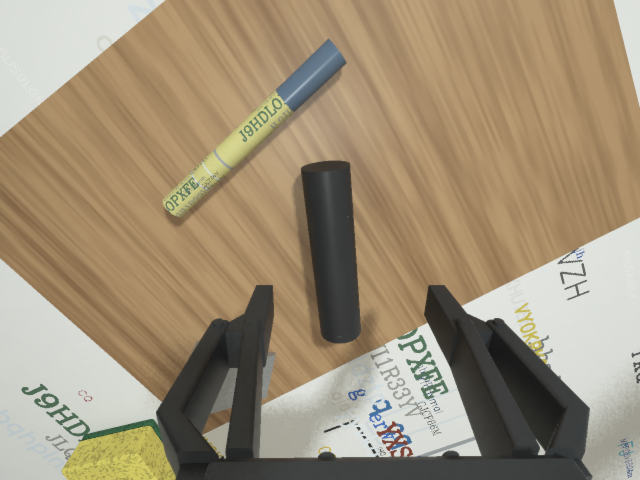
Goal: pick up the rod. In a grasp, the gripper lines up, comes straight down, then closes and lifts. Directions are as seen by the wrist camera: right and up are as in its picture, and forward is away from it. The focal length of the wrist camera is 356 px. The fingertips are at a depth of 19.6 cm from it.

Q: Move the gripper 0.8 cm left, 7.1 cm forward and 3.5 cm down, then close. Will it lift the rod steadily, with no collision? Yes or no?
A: Yes

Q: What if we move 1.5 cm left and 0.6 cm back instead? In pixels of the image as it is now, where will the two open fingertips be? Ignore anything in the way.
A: (243, 302) and (401, 302)

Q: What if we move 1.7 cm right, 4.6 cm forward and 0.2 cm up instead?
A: (308, 286) and (431, 286)

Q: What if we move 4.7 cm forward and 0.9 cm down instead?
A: (283, 301) and (405, 301)
